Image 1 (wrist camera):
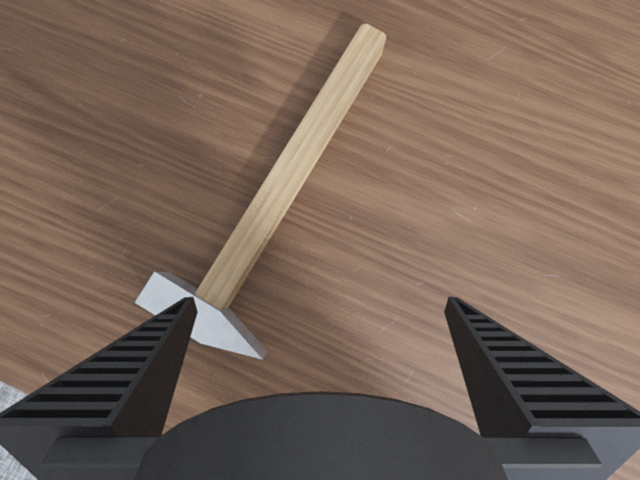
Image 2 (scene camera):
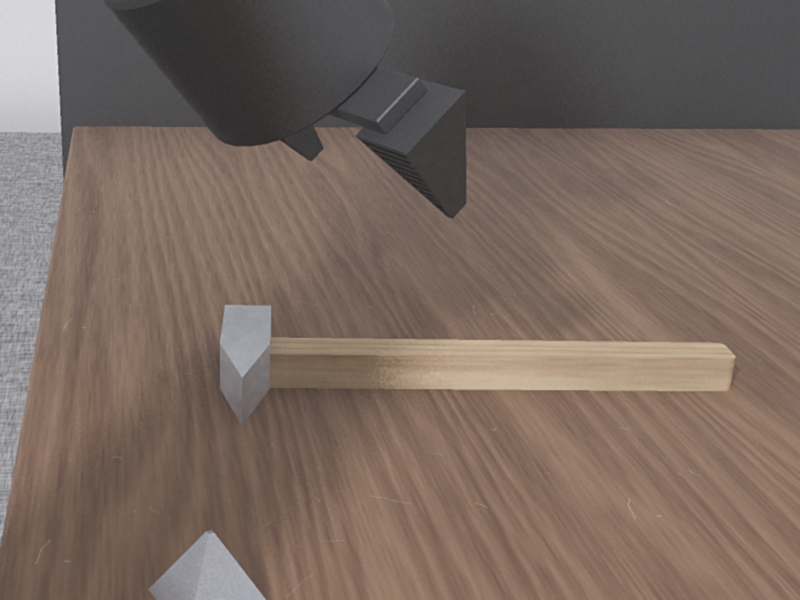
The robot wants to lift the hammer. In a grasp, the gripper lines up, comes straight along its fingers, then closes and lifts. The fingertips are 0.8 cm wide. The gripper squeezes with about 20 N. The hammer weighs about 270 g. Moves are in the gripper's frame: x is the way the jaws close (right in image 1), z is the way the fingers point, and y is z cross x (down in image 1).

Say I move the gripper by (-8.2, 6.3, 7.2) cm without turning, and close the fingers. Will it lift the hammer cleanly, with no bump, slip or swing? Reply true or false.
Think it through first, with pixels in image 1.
Open fingertips: (121, 295) and (260, 295)
Their height above the table: 1.0 cm
Way in: clear.
The fingers overlap it by 1.7 cm from their tips.
Width at the pads: 6.0 cm
Once gripped, the pads press on it about 15° from head-on.
Weight: about 270 g
Center of mass: (212, 291)
The pads can hold that.
Answer: true
